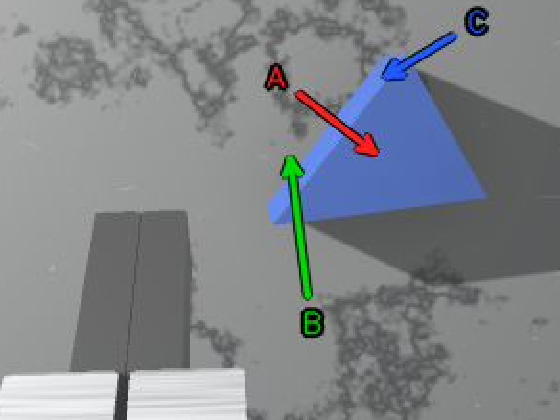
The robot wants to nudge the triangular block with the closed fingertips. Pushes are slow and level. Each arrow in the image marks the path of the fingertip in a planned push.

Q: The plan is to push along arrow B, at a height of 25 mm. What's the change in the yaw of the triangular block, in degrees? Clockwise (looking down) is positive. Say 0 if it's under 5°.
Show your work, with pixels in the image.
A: The push goes from (307, 296) to (290, 159).
In the image, it goes mostly up.
The center of mass is at (377, 153).
The push's line passes left of the center of mass.
Pushing up, left of the center of mass, turns it clockwise.
Answer: 33
